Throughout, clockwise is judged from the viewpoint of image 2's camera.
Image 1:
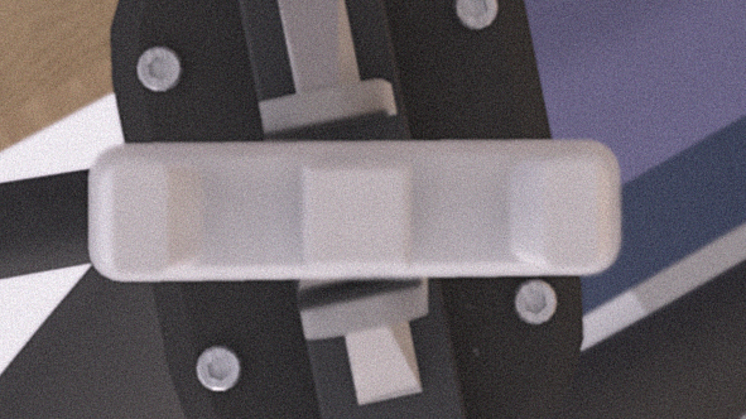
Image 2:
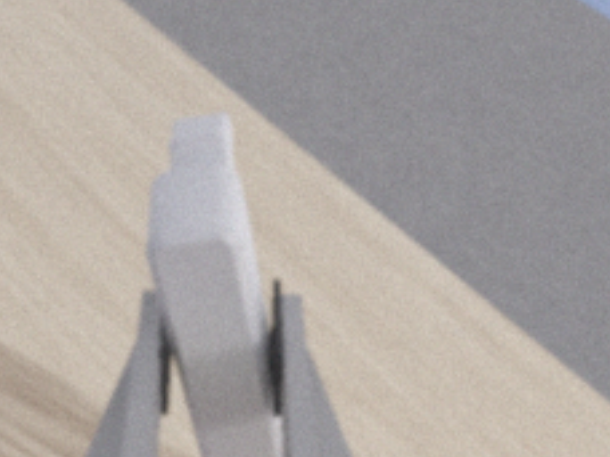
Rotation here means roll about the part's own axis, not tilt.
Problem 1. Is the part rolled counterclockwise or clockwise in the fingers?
counterclockwise

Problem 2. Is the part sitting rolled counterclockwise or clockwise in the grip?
counterclockwise
